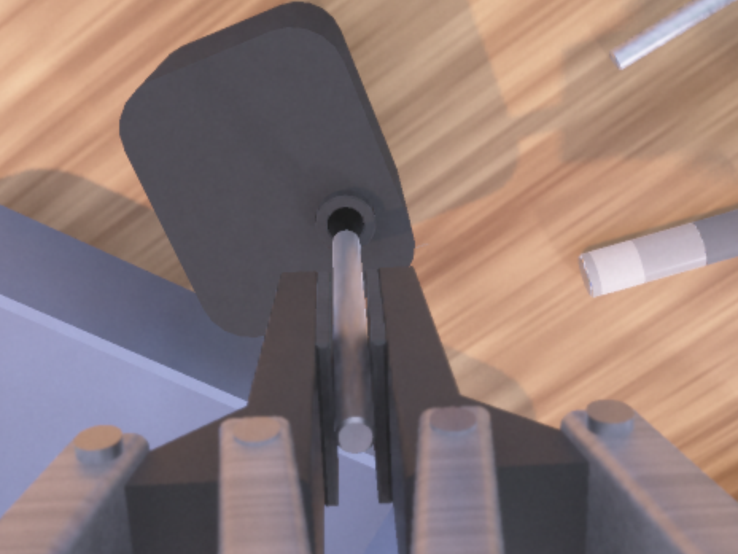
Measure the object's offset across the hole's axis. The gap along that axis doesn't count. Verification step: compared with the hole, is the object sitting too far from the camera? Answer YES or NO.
YES
